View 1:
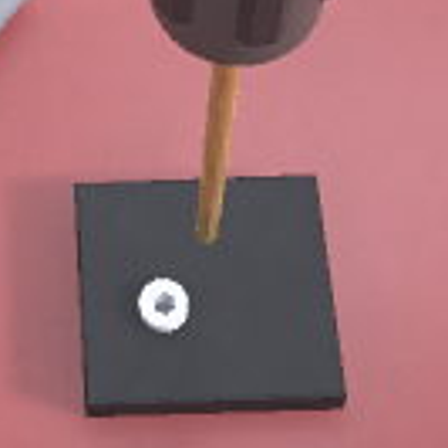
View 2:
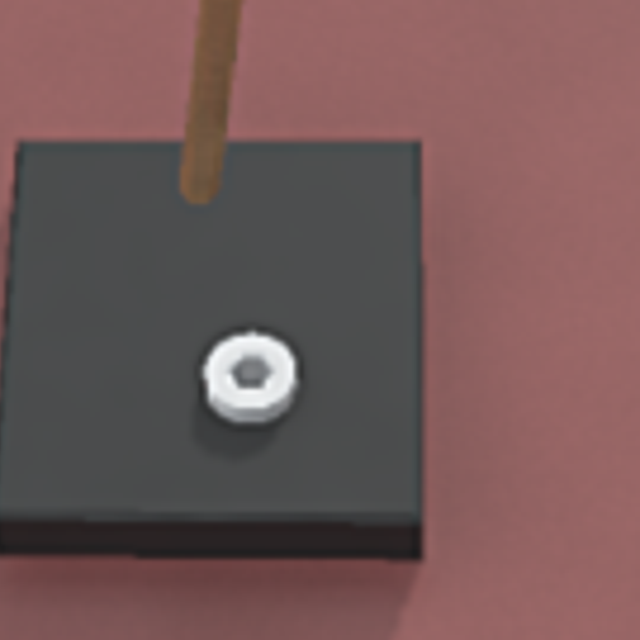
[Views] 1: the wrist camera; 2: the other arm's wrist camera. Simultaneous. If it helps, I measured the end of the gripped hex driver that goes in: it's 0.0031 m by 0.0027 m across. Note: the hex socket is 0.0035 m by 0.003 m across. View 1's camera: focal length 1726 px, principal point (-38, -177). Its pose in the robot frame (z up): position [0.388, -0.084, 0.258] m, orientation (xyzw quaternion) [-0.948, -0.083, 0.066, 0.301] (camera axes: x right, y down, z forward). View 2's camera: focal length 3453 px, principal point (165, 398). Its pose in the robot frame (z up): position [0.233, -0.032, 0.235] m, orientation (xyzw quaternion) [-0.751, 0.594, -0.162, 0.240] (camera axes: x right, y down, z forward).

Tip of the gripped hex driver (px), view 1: (206, 234)
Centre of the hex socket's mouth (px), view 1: (163, 302)
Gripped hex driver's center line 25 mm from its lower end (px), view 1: (212, 178)
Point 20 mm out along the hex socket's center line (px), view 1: (166, 250)
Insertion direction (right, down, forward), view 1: [0.07, 0.58, 0.81]
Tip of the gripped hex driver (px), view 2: (198, 190)
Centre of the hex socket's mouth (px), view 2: (250, 371)
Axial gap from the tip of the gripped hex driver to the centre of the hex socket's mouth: 16.0 mm
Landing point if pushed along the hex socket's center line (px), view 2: (205, 310)
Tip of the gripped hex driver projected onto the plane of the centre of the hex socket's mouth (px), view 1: (201, 276)

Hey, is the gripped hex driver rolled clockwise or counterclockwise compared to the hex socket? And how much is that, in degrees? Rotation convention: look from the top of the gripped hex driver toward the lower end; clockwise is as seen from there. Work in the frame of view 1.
Hard to tell from this view: somewhere between 30° clockwise and 4° counterclockwise. I'd look again from closer, or from another side.

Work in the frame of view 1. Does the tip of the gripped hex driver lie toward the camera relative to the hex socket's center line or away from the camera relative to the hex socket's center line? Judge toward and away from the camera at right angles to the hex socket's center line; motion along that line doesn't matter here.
Away

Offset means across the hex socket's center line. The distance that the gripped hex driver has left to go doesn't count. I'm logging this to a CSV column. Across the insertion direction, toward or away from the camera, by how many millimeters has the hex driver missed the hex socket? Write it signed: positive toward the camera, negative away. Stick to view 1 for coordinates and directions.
-4.6

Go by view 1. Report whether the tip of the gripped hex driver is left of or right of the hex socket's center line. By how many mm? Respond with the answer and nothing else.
5.2 mm right

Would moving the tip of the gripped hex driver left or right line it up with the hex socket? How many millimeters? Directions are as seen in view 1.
5.2 mm left

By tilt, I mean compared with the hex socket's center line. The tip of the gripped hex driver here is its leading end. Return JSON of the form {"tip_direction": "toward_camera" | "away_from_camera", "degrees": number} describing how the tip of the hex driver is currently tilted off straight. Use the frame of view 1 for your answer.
{"tip_direction": "away_from_camera", "degrees": 6}

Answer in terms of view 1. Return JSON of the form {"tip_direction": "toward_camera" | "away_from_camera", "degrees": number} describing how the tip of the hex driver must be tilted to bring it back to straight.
{"tip_direction": "toward_camera", "degrees": 6}

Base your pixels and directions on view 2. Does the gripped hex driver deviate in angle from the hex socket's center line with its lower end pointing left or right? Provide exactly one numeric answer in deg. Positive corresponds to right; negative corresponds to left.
-6
